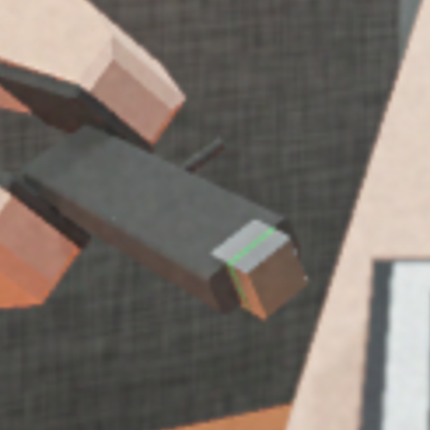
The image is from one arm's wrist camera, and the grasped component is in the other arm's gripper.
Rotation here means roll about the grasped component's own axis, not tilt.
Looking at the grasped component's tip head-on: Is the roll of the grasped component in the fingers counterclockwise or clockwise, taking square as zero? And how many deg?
clockwise, 22.1°
